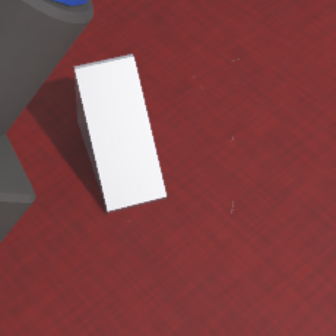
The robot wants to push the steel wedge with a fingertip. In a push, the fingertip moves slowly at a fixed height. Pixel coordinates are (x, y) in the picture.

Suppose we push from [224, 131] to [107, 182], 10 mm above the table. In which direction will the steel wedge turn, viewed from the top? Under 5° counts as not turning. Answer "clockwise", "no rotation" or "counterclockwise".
clockwise
